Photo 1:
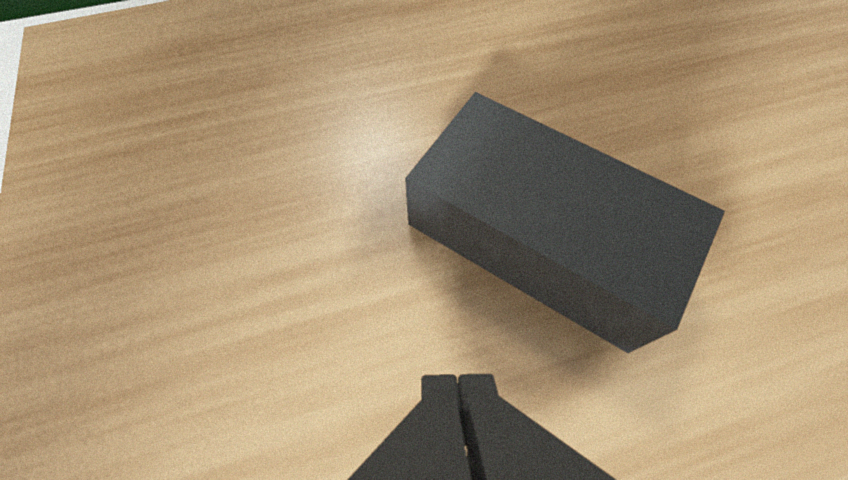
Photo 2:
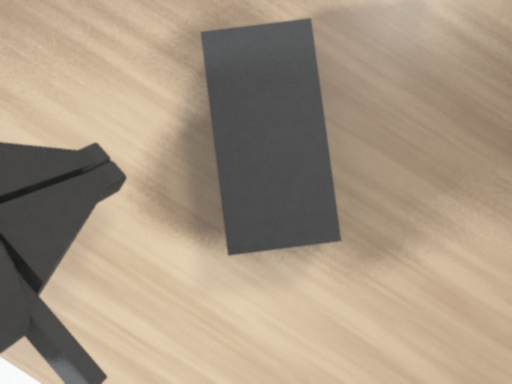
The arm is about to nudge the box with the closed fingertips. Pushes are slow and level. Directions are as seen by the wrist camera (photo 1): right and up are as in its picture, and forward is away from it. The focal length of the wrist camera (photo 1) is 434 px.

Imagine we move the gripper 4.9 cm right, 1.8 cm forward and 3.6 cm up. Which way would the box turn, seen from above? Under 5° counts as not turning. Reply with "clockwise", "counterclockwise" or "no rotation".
counterclockwise

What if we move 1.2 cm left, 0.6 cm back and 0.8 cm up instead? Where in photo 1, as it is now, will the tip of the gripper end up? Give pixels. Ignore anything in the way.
[415, 369]

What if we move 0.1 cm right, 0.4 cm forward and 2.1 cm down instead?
[459, 456]
